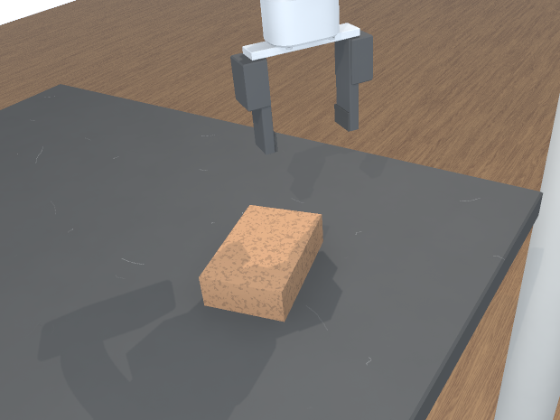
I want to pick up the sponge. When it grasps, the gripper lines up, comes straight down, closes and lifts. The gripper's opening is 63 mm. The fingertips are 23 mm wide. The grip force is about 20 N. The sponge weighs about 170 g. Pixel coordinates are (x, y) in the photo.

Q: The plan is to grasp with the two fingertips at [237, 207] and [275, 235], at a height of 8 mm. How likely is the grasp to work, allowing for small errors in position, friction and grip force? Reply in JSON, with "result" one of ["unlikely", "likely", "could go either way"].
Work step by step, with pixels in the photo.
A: Way in: a finger hits the sponge at [285, 211].
Answer: {"result": "unlikely"}
